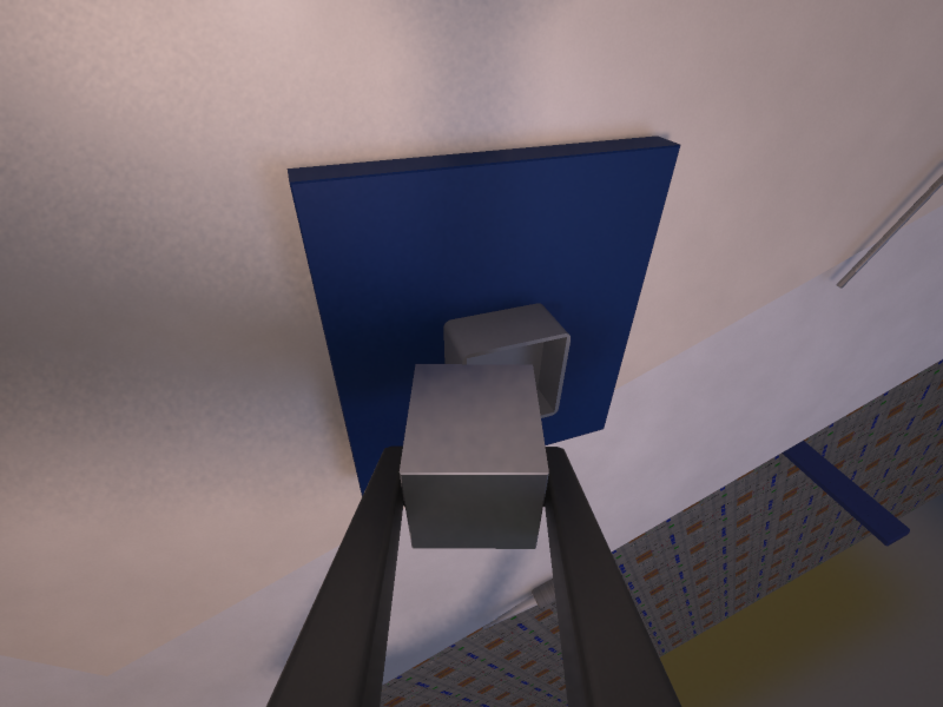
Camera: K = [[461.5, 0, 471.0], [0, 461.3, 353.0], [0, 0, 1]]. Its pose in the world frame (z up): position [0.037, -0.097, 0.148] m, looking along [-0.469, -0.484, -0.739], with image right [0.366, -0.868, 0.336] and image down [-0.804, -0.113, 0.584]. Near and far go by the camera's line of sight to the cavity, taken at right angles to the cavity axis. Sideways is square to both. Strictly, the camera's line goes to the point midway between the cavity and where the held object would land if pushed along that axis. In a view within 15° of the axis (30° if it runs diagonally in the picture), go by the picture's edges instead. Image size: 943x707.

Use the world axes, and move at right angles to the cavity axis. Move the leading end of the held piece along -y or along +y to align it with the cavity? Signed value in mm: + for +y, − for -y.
-20
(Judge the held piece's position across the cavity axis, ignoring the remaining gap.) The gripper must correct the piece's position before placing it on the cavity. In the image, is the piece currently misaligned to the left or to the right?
To the left
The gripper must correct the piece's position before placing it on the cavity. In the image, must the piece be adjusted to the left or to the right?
To the right
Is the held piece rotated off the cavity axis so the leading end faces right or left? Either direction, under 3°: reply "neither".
right
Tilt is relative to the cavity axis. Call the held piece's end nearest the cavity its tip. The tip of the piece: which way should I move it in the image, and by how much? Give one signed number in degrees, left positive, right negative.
19°
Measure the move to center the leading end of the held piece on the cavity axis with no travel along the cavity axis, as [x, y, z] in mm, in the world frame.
[2.4, -19.7, 0.0]
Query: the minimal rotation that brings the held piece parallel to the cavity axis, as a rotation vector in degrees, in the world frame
[18, 9, 0]
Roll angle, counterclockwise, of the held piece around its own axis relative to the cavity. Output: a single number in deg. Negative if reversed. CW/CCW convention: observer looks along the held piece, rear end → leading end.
1
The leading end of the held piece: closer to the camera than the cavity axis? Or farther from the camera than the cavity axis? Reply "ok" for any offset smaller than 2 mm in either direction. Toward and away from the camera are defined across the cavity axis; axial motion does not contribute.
closer
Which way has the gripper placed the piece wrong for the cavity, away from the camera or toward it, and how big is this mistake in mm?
Toward the camera, 12 mm.
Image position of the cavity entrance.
(515, 387)
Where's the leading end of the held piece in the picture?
(474, 404)
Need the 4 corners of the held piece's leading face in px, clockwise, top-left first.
(417, 364), (531, 364), (523, 439), (424, 439)
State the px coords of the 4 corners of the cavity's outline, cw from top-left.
(466, 358), (567, 336), (554, 412), (466, 435)
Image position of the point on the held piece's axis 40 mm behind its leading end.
(474, 511)
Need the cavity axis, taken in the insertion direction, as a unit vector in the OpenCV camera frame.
[-0.34, -0.58, 0.74]
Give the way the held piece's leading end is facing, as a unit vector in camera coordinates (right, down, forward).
[0.00, -0.63, 0.77]
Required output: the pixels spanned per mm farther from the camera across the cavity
1.8
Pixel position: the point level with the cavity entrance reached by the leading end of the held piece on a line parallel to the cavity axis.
(465, 388)
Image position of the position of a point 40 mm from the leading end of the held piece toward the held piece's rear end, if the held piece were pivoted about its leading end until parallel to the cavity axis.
(524, 502)
